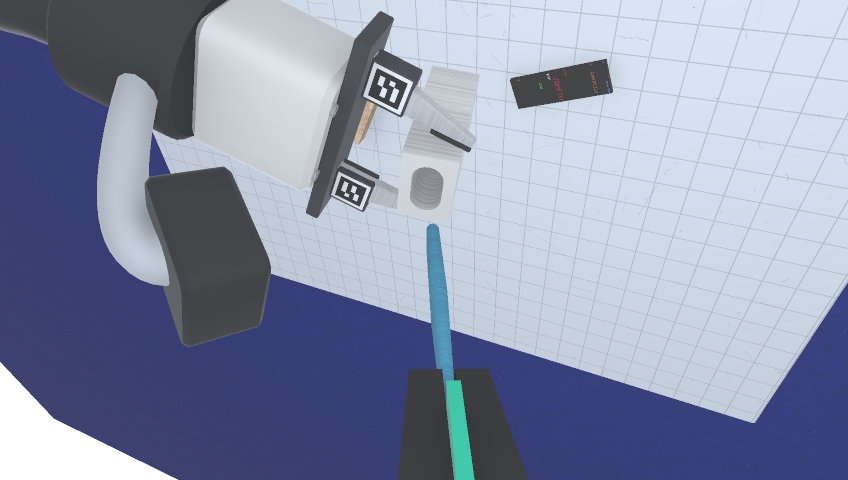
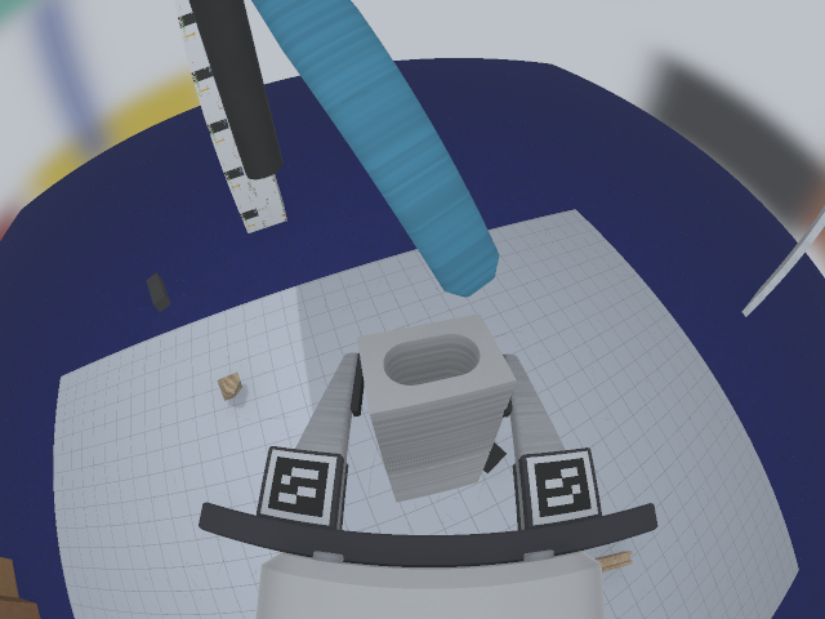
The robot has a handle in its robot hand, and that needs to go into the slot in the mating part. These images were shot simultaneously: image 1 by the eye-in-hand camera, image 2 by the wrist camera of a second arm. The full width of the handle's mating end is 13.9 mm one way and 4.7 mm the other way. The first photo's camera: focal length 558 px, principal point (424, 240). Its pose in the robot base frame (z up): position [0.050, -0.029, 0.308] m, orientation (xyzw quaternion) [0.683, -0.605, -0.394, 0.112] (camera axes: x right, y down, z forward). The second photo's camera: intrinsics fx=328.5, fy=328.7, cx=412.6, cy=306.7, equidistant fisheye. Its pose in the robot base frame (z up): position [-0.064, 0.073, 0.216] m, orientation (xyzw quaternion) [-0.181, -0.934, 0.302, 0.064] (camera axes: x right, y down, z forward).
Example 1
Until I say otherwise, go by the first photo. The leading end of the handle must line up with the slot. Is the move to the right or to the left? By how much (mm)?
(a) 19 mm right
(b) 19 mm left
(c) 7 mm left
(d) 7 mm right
c
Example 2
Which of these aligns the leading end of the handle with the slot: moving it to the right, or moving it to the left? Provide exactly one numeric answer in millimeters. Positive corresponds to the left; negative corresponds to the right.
7
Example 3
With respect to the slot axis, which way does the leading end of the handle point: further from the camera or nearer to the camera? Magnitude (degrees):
27 degrees further
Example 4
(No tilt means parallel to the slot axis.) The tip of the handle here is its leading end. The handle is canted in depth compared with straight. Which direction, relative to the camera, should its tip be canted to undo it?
Toward the camera
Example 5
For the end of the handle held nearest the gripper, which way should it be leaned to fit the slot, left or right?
left
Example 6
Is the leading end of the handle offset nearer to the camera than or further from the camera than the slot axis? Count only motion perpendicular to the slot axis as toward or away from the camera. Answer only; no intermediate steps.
Further
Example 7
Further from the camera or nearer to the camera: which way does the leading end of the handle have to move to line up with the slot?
Nearer
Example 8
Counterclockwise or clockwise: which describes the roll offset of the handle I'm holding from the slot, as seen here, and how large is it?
Counterclockwise, 8°.
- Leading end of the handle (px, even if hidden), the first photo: (432, 237)
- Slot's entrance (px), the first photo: (426, 189)
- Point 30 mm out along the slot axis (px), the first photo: (410, 244)
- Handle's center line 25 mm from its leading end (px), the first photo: (434, 262)
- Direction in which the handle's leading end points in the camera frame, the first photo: [-0.02, -0.34, 0.94]
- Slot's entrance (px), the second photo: (432, 358)
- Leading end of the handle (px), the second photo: (478, 285)
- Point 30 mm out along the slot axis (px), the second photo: (432, 234)
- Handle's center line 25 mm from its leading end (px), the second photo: (421, 183)
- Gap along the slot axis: 13 mm
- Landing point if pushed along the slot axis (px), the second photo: (473, 329)
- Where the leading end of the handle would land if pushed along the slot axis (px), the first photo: (438, 214)
